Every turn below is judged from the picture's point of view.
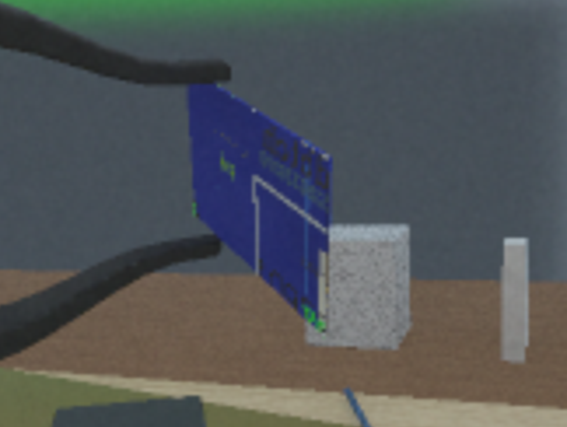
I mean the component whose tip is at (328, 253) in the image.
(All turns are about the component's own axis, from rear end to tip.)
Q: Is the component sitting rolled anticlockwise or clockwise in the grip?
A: Anticlockwise
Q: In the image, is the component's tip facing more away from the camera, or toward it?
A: Toward
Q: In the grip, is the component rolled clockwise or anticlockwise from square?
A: Anticlockwise
